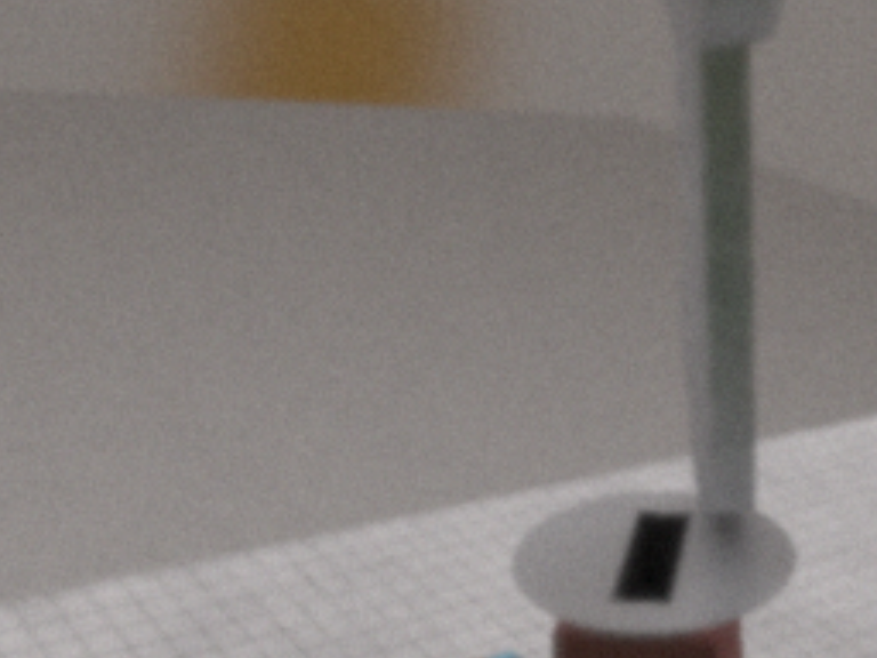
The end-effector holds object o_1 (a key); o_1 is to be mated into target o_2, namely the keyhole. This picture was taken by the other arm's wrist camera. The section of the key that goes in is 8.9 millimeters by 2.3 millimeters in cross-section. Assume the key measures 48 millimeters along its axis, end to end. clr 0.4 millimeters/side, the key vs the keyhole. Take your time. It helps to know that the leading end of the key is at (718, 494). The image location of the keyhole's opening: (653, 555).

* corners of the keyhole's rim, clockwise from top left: (638, 511), (692, 513), (671, 605), (609, 602)
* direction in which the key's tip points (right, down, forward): [0.05, 0.90, 0.42]
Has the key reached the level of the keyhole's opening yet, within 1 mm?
yes
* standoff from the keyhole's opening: 0.6 mm
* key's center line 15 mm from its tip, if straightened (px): (711, 235)
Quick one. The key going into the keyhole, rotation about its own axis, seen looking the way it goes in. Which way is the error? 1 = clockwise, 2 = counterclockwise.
2
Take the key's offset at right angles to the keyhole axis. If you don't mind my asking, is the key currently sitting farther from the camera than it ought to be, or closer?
farther
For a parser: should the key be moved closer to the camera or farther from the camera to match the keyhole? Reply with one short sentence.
It should be moved closer to the camera.
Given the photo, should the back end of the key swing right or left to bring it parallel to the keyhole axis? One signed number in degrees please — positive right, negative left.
0
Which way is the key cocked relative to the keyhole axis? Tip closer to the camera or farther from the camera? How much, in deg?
18° farther
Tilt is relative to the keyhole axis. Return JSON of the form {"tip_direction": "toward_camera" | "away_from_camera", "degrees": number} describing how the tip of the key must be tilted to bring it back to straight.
{"tip_direction": "toward_camera", "degrees": 18}
